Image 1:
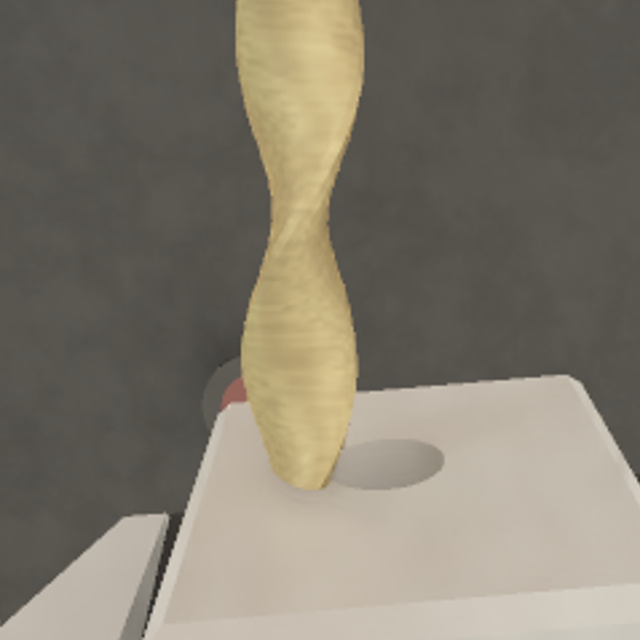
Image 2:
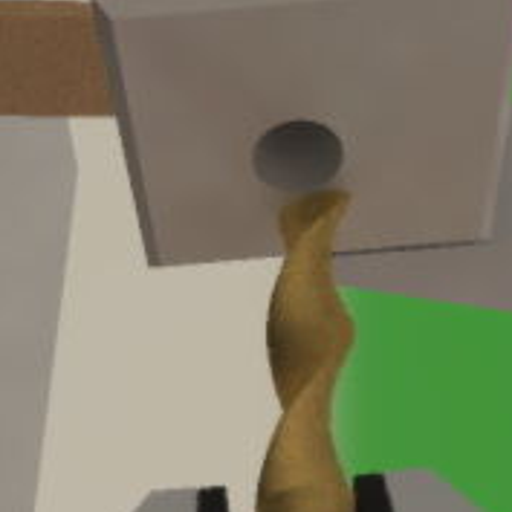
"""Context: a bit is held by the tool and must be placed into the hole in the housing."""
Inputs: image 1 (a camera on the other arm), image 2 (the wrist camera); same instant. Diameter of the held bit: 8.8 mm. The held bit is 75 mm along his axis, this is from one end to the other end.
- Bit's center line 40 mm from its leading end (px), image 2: [307, 502]
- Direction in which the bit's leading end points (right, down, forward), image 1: [-0.04, 0.94, 0.34]
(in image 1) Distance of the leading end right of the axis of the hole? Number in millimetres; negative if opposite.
-6.9
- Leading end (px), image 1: [299, 471]
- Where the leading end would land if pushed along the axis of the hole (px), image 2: [313, 205]
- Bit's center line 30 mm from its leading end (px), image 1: [300, 59]
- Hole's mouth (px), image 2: [297, 157]
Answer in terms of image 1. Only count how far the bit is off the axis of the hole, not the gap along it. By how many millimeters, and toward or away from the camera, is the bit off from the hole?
1.1 mm toward the camera.
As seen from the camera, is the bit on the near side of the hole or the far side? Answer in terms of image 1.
near
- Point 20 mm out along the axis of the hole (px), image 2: [315, 303]
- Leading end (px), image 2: [314, 209]
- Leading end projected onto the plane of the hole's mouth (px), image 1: [300, 478]
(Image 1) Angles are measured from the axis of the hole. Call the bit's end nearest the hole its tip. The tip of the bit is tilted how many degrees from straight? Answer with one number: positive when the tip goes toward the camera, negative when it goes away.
+6°
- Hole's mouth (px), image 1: [385, 463]
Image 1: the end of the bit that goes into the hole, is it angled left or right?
left
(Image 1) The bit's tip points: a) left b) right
a
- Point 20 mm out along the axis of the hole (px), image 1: [362, 212]
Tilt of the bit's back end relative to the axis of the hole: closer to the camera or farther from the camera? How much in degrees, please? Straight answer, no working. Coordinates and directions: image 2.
Closer, 7°
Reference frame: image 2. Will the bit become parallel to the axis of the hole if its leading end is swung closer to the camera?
Yes
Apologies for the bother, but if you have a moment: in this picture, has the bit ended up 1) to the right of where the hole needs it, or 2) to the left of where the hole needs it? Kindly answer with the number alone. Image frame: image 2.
1
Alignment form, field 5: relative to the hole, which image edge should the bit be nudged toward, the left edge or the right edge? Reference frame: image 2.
Left edge
